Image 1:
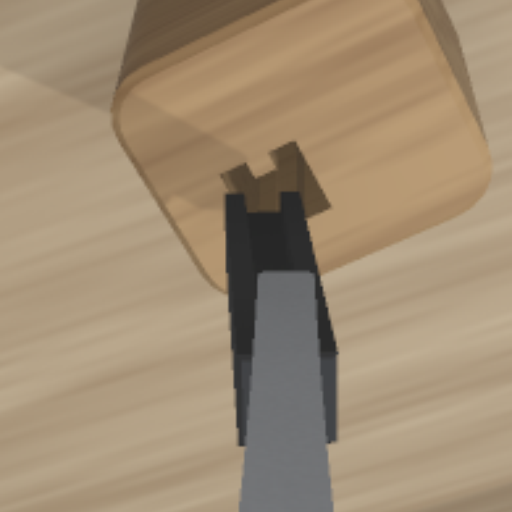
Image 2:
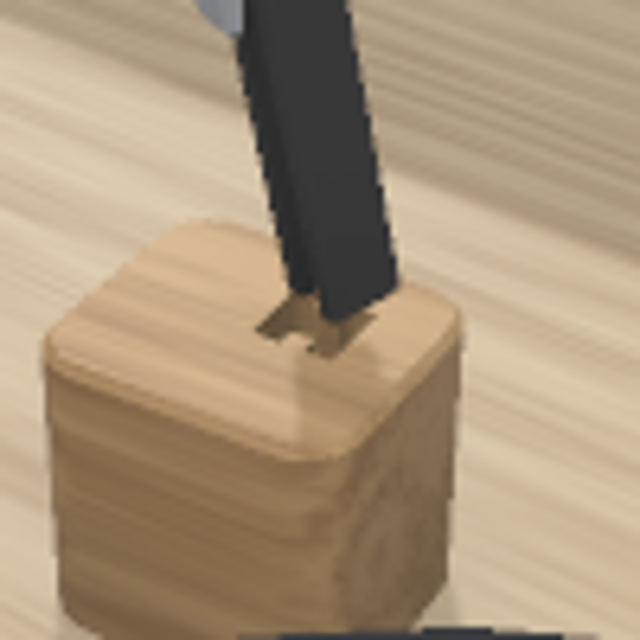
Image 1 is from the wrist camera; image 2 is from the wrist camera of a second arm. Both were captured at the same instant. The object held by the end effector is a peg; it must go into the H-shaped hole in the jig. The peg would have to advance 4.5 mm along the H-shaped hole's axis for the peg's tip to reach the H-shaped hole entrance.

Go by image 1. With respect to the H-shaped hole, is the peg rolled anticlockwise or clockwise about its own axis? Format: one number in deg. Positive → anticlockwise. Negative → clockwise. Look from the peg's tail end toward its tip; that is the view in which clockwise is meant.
-27
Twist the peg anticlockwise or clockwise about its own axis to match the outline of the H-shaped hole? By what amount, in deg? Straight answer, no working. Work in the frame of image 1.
27° anticlockwise
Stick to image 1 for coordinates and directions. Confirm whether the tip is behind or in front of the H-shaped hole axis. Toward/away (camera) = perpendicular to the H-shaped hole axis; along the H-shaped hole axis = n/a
behind
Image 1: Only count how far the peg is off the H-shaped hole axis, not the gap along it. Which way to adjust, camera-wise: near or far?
Near.
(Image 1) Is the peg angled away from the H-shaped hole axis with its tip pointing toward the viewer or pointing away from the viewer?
away
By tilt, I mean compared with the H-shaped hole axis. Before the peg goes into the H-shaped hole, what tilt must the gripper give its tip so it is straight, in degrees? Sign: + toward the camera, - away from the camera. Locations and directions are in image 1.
+10°
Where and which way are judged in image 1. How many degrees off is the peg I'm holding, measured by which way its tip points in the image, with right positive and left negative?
-3°
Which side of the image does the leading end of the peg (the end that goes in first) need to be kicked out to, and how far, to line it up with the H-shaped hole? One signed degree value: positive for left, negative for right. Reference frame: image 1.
-3°
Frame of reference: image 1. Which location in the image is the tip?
[262, 227]
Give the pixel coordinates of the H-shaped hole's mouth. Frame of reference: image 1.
[276, 191]
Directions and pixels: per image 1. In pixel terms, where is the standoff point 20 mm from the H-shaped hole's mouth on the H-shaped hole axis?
[275, 265]
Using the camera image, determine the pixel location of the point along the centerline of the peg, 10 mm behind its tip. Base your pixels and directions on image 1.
[265, 251]
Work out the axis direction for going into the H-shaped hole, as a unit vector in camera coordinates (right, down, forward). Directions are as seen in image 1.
[0.00, -0.52, 0.85]
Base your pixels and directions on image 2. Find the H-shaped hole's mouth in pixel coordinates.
[314, 322]
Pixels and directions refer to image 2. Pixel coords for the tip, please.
[345, 292]
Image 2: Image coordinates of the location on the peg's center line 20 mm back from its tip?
[317, 156]
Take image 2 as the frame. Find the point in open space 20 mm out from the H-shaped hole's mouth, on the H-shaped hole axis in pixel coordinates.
[317, 182]
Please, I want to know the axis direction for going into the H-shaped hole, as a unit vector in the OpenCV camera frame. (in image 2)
[0.00, 0.82, 0.57]
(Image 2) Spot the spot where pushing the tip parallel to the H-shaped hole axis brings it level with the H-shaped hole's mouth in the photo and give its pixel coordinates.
[344, 322]
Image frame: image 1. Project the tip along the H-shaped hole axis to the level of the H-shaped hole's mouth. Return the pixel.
[262, 211]
